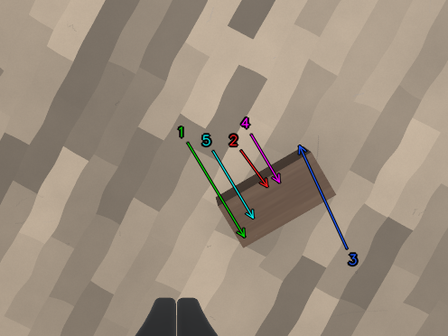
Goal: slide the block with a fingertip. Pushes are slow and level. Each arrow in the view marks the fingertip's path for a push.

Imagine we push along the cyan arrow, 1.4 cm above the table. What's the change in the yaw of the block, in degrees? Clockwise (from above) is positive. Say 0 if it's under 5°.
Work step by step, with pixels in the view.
The push goes from (213, 151) to (253, 217).
In the view, it goes mostly down.
The center of mass is at (274, 196).
The push's line passes left of the center of mass.
Pushing down, left of the center of mass, turns it counterclockwise.
Answer: -36
